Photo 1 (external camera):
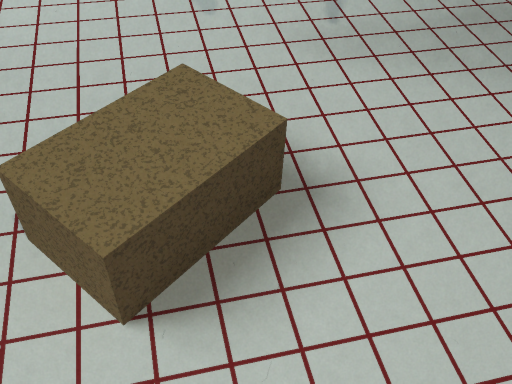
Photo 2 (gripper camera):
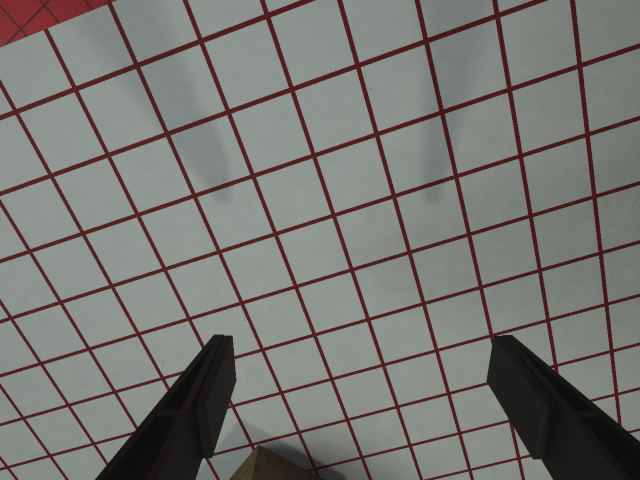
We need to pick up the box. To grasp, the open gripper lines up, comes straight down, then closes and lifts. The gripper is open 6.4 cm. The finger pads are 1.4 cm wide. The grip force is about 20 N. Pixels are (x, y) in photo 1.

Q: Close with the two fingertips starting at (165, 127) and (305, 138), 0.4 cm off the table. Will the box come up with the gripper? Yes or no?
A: No
